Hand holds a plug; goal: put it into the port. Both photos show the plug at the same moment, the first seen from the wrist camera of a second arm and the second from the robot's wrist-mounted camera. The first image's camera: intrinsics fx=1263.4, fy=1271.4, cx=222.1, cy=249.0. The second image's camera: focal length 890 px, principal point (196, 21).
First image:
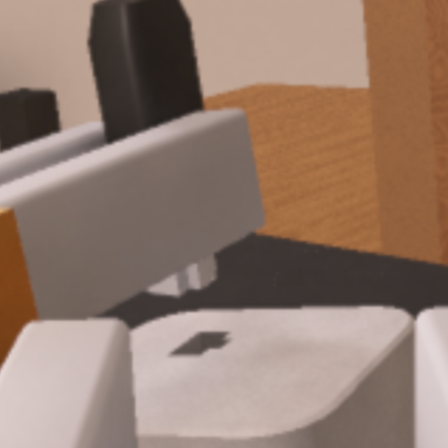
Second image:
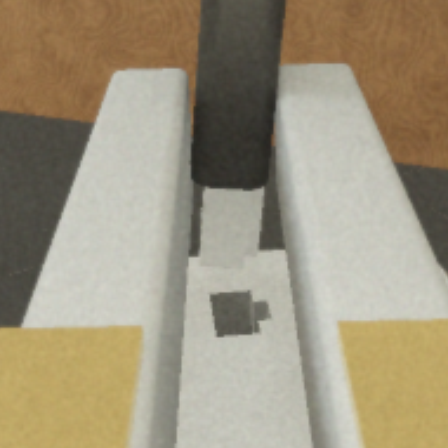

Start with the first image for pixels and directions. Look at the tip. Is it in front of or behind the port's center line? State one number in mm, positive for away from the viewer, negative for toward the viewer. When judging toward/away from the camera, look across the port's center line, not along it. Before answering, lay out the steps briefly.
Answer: The first image: tip at (183, 281), port at (199, 343)
The second image: tip at (221, 246), port at (234, 312)
Let g be the gap along the axis, d the offset away from the first image's camera, and s the offset to the right in the first image
s ≈ -0.6 mm
In the first image it looks 11.2 mm out along the axis: 0.95 g + 0.3 d = 11.2
In the second image it looks -1.6 mm across the axis (right is positive): -0.62 d + 0.78 s = -1.6
Solving: g = 11.2 mm, d = 1.8 mm
So: 1.8

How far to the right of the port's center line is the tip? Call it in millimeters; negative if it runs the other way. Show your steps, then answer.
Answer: Tip at (183, 281), port at (199, 343)
Gap along the axis ≈ 11.1 mm
Pushed straight in, it lands at (195, 341)
Its miss has a component of 3.4 px to the left
Scale that way ≈ 5.66 px/mm
Offset = 3.4 / 5.66 = 0.6 mm
So: -0.6

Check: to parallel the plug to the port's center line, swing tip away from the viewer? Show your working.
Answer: If it were straight, the plug would be seen about 75° from end-on
It's seen about 68° from end-on
Its rear end leans 75 - 68 = 7° toward the viewer, so its tip points away from the viewer
So: no

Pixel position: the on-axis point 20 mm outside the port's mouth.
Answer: (177, 234)

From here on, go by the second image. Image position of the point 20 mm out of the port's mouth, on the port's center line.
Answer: (230, 197)

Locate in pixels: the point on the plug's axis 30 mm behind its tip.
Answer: (235, 69)

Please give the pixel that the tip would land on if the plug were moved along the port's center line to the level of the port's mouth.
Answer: (223, 309)
